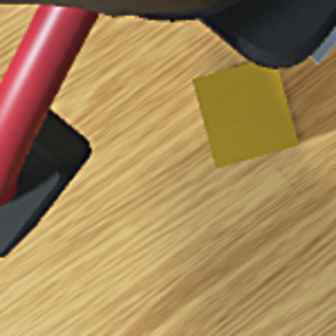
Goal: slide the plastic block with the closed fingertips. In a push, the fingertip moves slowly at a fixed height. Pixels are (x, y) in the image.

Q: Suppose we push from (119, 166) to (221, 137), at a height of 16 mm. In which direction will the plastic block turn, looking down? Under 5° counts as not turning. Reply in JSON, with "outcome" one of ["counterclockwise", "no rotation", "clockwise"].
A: {"outcome": "counterclockwise"}
